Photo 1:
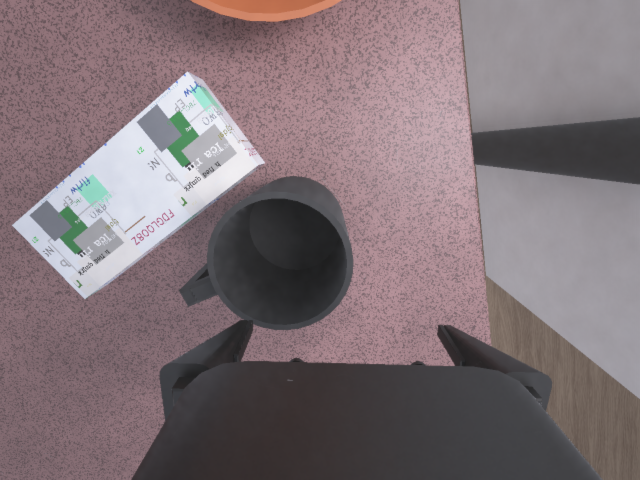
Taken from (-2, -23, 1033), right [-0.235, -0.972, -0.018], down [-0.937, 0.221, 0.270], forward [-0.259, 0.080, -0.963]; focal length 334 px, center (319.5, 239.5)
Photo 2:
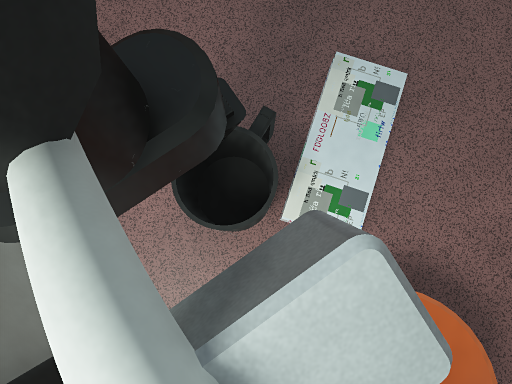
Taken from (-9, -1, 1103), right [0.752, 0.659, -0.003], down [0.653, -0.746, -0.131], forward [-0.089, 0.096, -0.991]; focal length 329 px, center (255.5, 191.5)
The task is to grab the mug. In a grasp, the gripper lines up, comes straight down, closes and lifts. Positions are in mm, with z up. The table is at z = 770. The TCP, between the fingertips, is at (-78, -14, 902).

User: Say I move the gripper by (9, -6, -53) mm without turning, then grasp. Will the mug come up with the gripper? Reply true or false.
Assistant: true

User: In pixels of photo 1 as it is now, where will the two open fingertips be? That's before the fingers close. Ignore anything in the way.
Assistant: (278, 263) and (417, 266)
